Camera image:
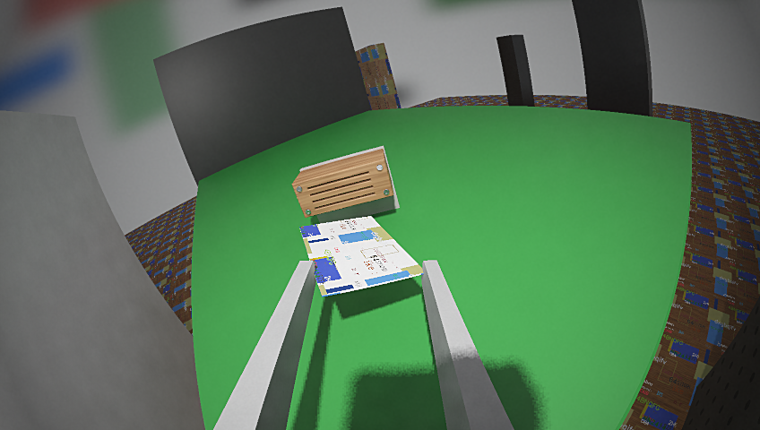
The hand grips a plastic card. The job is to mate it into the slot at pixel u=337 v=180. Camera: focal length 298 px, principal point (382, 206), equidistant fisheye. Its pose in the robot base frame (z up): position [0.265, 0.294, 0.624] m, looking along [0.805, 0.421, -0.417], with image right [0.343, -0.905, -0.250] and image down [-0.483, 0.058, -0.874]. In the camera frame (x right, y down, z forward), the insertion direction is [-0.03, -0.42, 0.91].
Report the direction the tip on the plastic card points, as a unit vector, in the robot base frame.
[0.73, 0.68, -0.01]
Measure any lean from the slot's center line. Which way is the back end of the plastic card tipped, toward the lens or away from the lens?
Toward the lens
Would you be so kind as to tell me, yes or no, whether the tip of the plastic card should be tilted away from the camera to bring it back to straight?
No
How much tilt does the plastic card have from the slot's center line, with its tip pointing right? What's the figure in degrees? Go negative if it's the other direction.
-17.0
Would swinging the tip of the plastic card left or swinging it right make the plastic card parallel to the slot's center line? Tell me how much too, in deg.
Right, 17.0°
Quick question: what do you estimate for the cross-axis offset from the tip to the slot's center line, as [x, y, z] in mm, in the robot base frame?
[0.6, -1.5, 16.2]
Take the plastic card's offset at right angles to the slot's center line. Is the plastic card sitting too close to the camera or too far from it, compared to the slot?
Too far
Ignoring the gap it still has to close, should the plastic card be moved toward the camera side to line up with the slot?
Yes
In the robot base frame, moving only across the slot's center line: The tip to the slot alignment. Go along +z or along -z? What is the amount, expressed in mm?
+z, 16.2 mm
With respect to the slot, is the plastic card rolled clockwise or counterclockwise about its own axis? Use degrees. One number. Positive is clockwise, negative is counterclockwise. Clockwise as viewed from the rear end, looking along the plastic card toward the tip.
14.8
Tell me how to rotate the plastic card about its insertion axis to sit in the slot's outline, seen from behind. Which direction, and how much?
Counterclockwise, 14.8 degrees
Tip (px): (336, 221)
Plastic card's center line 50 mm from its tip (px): (355, 252)
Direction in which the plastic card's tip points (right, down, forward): [-0.36, -0.31, 0.88]
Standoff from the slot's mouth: 42.9 mm
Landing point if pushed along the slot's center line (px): (341, 198)
